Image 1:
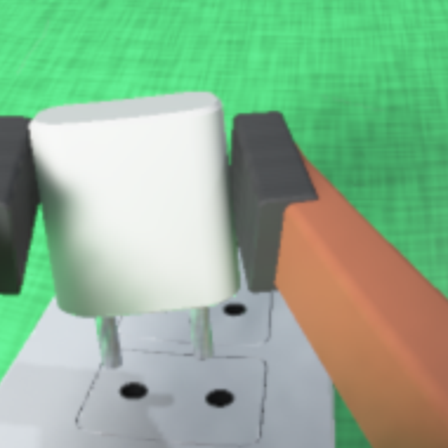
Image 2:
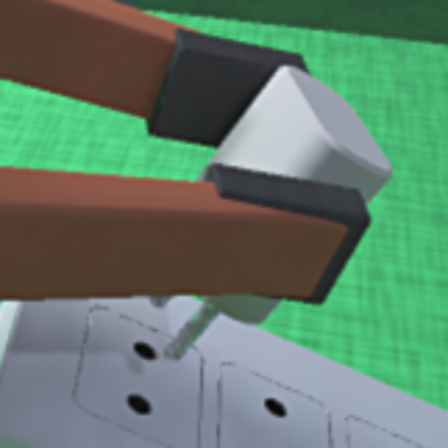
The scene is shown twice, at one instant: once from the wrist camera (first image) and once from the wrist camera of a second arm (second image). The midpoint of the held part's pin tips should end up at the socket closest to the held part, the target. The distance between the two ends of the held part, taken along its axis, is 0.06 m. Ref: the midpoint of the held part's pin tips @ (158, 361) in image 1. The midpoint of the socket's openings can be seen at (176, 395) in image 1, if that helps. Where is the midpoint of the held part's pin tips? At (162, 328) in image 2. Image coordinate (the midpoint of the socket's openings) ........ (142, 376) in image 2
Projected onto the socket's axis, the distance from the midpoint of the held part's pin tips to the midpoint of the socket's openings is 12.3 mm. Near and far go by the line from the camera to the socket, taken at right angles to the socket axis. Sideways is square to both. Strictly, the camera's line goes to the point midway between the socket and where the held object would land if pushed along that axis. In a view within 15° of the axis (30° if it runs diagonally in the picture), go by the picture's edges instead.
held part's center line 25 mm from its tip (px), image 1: (145, 267)
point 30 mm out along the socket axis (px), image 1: (176, 300)
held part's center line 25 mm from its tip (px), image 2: (229, 247)
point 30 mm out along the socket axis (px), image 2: (205, 284)
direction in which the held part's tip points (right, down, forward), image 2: [-0.51, 0.69, 0.51]
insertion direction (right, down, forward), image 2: [-0.39, 0.68, 0.62]
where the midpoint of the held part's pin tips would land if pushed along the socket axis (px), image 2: (138, 364)
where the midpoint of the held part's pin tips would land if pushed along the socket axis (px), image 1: (158, 397)
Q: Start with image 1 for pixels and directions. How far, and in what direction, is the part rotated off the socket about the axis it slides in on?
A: 12.5 degrees counterclockwise
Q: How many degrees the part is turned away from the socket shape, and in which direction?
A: 12.5° counterclockwise
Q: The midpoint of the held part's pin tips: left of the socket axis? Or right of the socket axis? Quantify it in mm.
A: left, 3.8 mm
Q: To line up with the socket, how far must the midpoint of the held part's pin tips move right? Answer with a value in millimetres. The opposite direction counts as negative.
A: 3.8
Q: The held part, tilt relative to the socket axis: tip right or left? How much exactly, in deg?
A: right, 5.1°
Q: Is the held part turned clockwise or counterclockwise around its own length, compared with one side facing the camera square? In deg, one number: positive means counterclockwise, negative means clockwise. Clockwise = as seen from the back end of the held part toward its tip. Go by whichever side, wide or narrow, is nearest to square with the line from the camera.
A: -2.6
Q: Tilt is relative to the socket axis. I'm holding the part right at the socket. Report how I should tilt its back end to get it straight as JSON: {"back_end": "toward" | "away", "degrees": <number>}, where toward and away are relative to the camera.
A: {"back_end": "toward", "degrees": 8.1}
